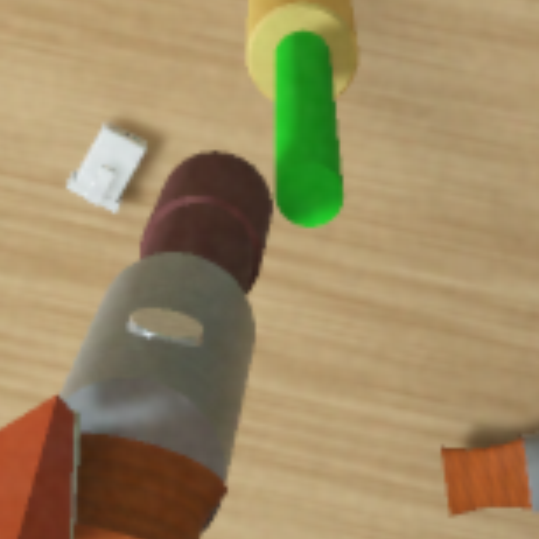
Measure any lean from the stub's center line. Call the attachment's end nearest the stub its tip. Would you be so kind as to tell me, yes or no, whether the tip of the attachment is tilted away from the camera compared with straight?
Yes

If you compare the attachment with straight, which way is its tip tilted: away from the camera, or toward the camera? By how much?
Away from the camera, 6 degrees

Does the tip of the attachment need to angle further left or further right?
Further left

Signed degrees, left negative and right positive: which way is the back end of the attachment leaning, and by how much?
-4°

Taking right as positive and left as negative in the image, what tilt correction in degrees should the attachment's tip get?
-4°

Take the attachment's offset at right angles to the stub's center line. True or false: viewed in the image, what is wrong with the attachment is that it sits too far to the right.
False

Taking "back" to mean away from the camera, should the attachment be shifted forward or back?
back

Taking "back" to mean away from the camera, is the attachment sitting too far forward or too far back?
too far forward
